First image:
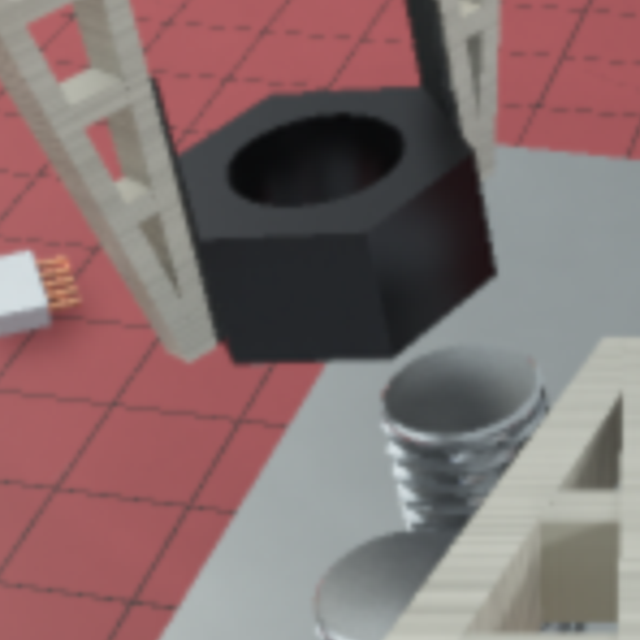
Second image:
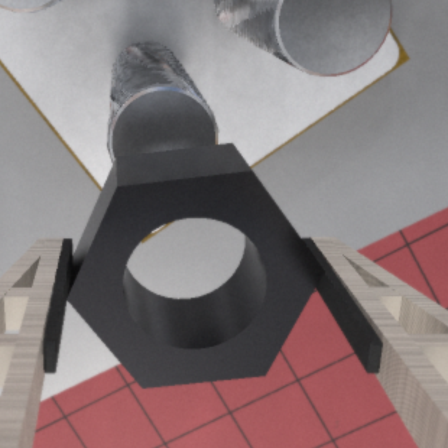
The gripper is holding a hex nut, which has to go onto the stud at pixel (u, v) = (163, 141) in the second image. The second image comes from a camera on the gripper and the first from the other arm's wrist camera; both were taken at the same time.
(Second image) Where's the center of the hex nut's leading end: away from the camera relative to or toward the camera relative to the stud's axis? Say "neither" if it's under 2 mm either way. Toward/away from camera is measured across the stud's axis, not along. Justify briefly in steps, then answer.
The second image: leading end at (183, 242), stud at (163, 141)
The first image: leading end at (343, 282), stud at (460, 388)
Let g be the gap along the axis, d the offset away from the second image's camera, and s the offset to the right in the second image
s ≈ -1.1 mm
In the second image it looks 20.4 mm out along the axis: 0.24 g + 0.97 d + 0.02 s = 20.4
In the first image it looks 17.8 mm out along the axis: 0.82 g + 0.35 d - 0.45 s = 17.8
Solving: g = 13.5 mm, d = 17.7 mm
So: Away
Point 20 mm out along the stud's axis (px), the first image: (436, 268)
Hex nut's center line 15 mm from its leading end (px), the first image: (323, 192)
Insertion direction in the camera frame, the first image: [0.13, 0.84, 0.52]
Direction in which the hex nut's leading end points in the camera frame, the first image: [0.13, 0.83, 0.54]
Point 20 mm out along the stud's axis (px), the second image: (170, 167)
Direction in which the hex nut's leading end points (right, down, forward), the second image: [0.01, -0.31, 0.95]
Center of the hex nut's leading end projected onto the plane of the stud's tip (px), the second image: (177, 219)
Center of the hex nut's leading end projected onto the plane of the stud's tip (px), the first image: (361, 360)

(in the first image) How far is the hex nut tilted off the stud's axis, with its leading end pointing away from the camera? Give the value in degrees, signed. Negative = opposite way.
1

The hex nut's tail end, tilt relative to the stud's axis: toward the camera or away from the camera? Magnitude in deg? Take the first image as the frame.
1° toward
